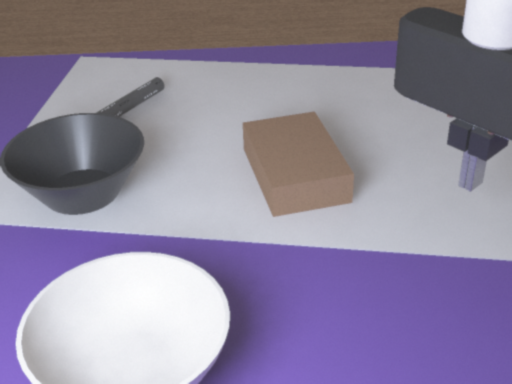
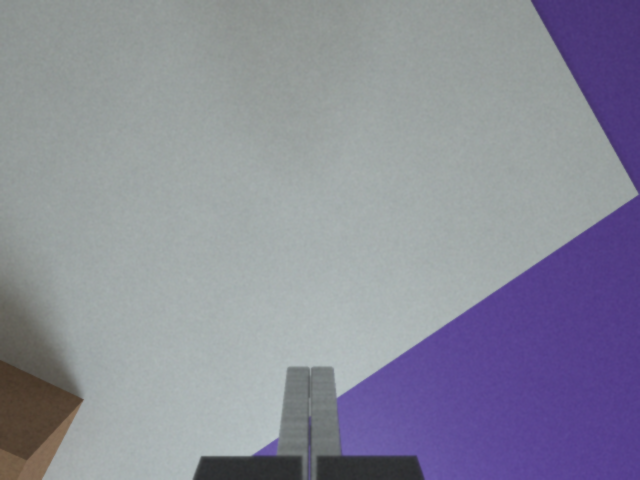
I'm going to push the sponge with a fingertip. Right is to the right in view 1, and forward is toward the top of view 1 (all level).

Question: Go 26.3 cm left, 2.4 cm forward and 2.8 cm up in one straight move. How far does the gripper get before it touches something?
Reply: All the way
